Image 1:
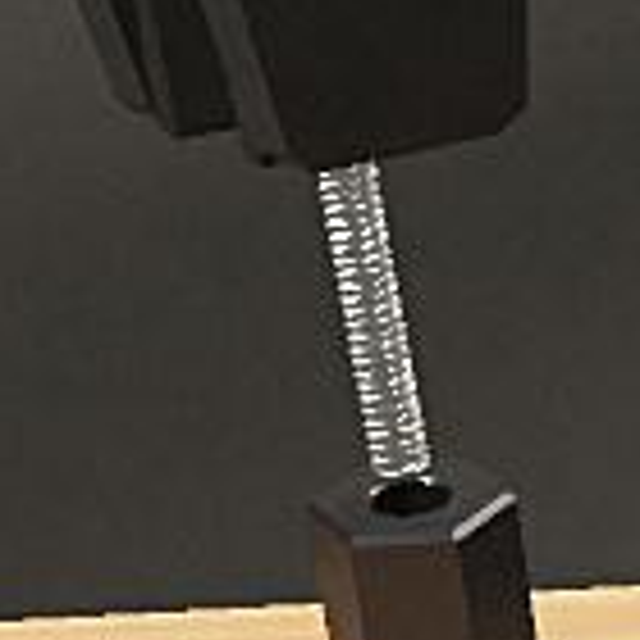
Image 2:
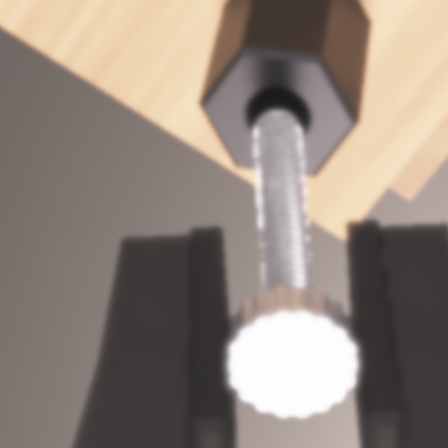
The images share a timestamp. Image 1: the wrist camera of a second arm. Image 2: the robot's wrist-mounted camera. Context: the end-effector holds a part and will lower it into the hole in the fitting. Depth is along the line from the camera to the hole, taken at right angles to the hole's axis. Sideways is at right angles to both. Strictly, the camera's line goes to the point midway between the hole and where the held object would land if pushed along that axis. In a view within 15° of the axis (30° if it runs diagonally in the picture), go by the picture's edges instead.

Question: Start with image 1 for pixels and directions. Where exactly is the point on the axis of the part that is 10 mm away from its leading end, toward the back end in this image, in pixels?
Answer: (368, 287)
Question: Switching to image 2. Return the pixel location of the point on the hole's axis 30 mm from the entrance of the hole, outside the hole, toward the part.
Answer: (220, 420)
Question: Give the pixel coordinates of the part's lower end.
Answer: (277, 128)
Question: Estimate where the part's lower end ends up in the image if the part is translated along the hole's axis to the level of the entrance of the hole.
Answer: (279, 114)
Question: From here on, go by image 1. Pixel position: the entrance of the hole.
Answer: (409, 496)
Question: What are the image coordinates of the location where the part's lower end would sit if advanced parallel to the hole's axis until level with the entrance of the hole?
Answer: (406, 496)
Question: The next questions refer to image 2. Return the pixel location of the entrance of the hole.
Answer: (277, 115)
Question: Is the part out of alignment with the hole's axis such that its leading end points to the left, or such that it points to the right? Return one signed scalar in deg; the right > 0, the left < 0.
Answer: -8
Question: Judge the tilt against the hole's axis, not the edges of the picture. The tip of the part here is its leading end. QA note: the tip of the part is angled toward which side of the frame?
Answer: Left
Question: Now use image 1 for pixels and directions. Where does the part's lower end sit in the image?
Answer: (401, 469)
